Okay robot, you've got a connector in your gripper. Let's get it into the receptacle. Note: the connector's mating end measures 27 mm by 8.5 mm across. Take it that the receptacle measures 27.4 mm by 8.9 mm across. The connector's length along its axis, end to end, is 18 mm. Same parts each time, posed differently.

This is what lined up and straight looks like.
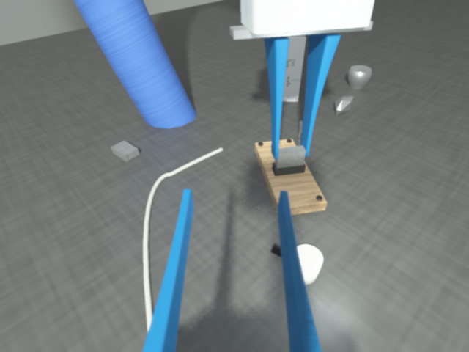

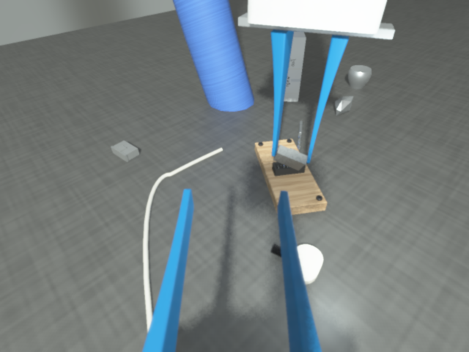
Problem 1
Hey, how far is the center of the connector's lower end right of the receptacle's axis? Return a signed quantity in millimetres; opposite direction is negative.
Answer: -2.2

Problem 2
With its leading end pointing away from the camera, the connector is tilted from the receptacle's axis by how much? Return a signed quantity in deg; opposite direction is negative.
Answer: 28.3

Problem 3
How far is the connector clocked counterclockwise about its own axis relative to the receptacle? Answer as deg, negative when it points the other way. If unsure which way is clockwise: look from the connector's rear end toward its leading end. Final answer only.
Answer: -27.8

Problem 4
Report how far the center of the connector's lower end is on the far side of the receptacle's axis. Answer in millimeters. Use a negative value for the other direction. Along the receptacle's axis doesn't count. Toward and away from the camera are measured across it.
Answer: -3.6

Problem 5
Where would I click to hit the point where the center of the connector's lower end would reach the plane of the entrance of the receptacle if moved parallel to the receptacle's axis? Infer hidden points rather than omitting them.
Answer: (286, 166)

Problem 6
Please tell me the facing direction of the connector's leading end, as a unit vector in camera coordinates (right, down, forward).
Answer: [-0.14, 0.31, 0.94]

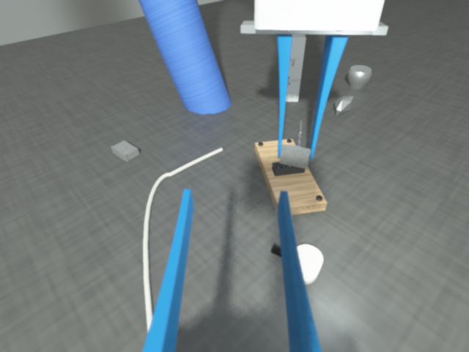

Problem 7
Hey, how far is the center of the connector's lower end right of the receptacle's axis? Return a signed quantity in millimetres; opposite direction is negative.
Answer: 4.6

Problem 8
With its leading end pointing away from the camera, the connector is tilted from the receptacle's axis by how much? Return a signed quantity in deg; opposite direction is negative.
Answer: 0.0

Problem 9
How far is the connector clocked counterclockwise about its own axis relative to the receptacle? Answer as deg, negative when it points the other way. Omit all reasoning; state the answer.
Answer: -29.1

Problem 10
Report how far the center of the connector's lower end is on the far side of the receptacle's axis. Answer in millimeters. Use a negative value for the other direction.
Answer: 1.8

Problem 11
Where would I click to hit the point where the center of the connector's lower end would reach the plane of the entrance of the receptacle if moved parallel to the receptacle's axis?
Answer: (293, 163)

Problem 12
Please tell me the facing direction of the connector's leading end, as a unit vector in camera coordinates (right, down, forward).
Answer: [0.02, 0.75, 0.66]

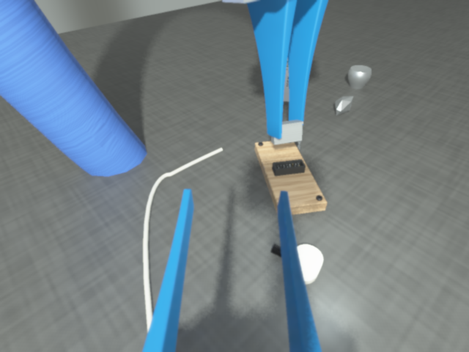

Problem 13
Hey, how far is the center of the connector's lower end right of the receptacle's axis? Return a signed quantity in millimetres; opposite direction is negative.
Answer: -4.8

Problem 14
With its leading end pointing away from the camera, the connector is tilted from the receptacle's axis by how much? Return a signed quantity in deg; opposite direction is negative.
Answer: -15.1

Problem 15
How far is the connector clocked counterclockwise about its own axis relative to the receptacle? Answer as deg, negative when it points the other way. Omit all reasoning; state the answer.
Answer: 5.3

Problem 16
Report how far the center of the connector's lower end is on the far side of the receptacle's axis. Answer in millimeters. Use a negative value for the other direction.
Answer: -1.3

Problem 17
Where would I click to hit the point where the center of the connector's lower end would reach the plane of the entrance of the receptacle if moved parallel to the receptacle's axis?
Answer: (283, 164)

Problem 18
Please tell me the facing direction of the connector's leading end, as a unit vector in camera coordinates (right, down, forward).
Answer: [0.08, 0.90, 0.42]

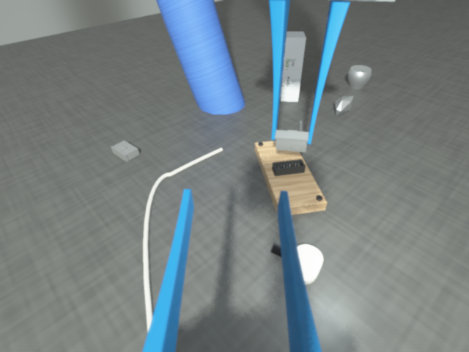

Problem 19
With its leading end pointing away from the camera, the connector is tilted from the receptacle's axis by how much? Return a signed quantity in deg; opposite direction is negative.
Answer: 16.1

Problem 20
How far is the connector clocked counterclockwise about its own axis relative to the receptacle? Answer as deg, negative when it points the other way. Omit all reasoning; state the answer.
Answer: -22.5

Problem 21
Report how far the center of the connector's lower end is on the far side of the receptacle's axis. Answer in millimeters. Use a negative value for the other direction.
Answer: -5.0

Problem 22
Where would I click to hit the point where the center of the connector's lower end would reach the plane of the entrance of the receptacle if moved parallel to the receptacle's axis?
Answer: (288, 167)

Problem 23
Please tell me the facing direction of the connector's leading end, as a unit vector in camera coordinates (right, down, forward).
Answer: [0.14, 0.55, 0.82]

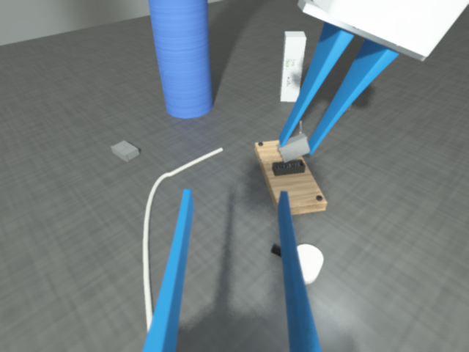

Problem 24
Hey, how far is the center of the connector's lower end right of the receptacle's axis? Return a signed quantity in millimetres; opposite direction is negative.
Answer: 5.8

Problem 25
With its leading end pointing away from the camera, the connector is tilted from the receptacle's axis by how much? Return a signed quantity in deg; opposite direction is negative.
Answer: -0.8

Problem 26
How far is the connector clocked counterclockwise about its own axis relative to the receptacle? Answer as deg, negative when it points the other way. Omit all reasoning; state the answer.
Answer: 0.3

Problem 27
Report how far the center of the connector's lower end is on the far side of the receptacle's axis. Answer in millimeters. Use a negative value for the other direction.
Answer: 6.1

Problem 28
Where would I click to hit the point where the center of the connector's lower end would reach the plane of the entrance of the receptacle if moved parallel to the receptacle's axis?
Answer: (295, 161)

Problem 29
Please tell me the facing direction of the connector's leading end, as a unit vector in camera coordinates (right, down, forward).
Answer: [0.38, 0.75, 0.53]

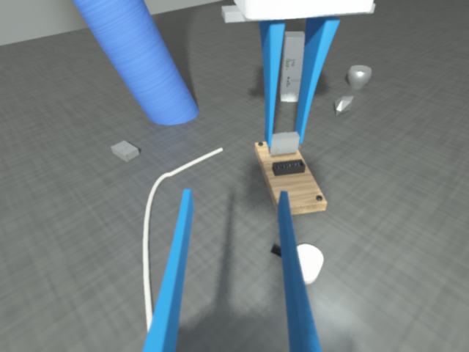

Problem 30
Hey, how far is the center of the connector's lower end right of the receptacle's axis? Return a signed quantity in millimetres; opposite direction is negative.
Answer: -7.5

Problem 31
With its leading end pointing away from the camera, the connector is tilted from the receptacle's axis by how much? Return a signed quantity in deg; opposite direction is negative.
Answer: 1.0

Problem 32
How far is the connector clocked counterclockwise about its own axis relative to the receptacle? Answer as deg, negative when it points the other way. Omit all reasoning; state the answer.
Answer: 0.0

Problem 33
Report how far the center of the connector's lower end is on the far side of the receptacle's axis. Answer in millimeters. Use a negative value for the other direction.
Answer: 2.4

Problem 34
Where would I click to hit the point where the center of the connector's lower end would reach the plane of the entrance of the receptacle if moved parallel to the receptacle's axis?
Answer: (281, 162)

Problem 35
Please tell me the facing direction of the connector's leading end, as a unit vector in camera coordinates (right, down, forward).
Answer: [0.02, 0.74, 0.67]

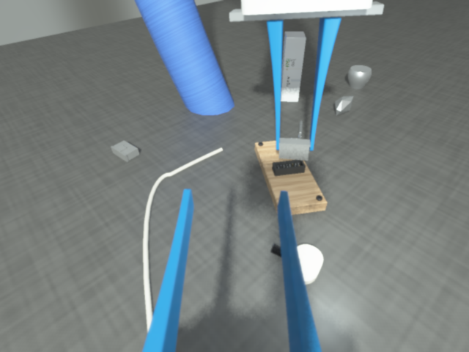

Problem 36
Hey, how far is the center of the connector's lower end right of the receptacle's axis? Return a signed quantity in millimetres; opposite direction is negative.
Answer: 3.6

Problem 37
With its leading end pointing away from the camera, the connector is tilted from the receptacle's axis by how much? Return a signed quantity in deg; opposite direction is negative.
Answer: -0.1

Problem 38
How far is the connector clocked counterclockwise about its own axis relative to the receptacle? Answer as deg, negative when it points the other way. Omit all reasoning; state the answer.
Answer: -22.3

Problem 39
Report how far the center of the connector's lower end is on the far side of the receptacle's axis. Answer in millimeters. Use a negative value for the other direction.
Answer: -2.6

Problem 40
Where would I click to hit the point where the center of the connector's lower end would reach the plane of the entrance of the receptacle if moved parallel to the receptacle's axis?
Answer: (292, 166)

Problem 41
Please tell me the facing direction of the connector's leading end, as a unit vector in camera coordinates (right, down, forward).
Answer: [0.08, 0.76, 0.65]
